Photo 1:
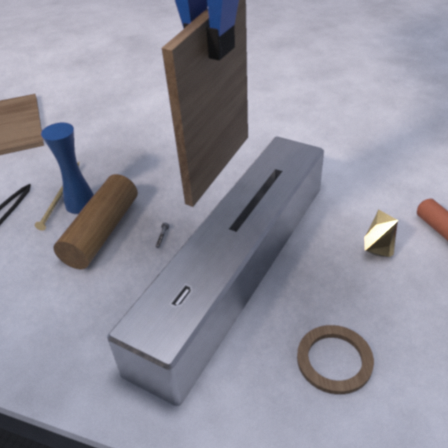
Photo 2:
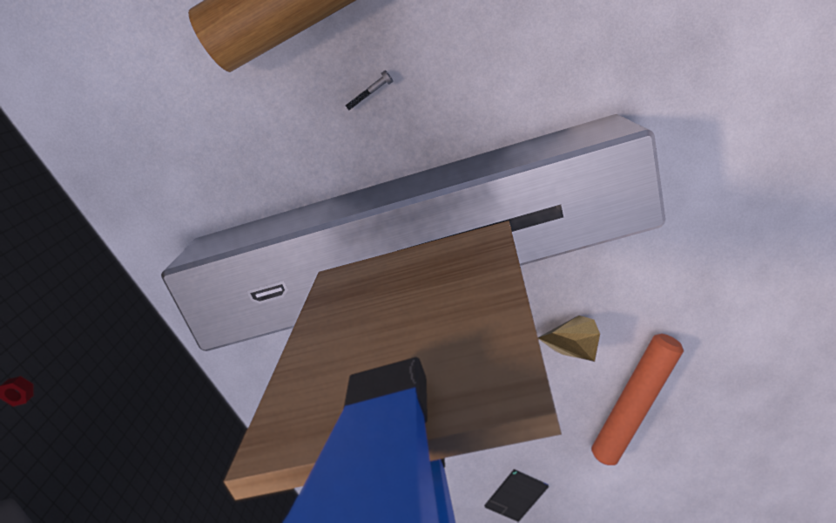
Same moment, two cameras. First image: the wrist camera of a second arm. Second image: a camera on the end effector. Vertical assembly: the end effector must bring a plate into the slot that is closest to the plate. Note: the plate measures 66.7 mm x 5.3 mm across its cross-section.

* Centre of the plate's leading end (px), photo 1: (218, 169)
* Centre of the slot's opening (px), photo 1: (257, 198)
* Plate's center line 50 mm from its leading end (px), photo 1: (213, 94)
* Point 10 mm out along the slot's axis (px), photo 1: (257, 186)
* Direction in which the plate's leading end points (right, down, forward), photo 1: [0.04, 0.67, 0.74]
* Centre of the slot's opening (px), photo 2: (479, 234)
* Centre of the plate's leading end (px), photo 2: (413, 253)
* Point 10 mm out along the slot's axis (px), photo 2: (481, 243)
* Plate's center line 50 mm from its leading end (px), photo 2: (402, 337)
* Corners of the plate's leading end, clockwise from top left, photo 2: (318, 271), (508, 220), (512, 234), (324, 284)
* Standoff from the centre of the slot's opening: 35 mm
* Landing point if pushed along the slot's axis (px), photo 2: (413, 219)
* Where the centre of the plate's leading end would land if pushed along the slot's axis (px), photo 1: (221, 213)
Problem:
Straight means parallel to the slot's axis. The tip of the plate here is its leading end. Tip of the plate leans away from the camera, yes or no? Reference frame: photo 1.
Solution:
Yes
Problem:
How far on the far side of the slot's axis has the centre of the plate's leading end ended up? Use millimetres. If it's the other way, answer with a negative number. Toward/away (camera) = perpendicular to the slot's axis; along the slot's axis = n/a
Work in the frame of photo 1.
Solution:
-14
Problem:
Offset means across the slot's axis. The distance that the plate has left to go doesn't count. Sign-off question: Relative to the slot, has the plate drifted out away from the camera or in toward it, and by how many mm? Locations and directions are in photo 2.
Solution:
In toward the camera, 10 mm
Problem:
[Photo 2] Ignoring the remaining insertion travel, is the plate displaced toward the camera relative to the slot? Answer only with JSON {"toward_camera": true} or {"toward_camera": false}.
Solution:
{"toward_camera": true}
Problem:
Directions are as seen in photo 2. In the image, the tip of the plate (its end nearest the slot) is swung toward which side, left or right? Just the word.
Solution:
right
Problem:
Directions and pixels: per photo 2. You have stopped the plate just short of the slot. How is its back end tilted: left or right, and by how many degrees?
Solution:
Left, 3.5°
